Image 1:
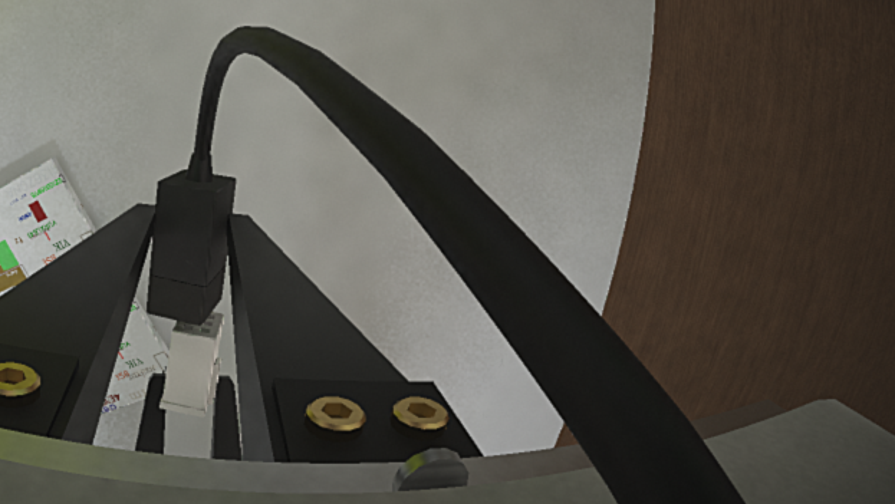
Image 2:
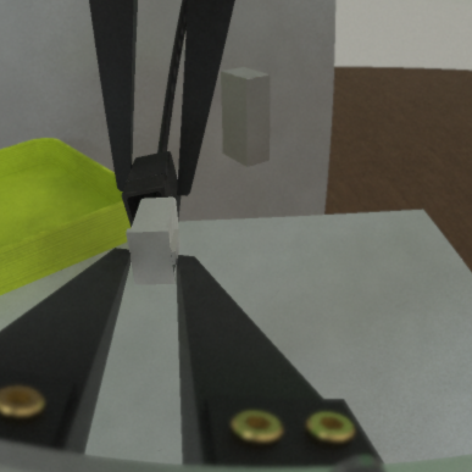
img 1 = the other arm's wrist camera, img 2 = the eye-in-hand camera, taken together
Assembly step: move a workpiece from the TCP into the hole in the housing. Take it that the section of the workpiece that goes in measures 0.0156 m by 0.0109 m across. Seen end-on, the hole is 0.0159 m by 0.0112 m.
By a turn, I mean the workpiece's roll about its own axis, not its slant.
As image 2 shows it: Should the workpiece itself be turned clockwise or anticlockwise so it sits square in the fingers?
clockwise

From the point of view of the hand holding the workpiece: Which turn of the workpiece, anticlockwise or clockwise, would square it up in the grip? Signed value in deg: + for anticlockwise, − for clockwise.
-12

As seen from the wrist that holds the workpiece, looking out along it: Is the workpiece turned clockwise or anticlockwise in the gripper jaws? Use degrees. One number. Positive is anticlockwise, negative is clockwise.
12
